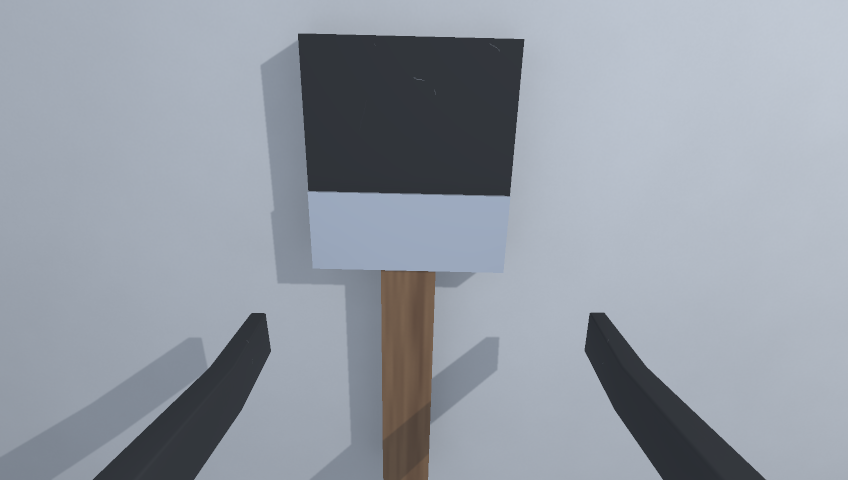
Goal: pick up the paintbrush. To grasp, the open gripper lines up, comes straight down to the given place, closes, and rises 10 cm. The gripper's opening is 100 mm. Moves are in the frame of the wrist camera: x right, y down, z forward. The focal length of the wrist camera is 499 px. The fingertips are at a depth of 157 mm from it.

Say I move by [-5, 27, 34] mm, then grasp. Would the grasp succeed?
Yes

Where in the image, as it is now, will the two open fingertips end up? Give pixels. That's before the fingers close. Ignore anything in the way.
[283, 386] and [545, 386]

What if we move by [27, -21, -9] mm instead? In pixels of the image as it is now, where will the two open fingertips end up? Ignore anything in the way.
[348, 267] and [687, 266]
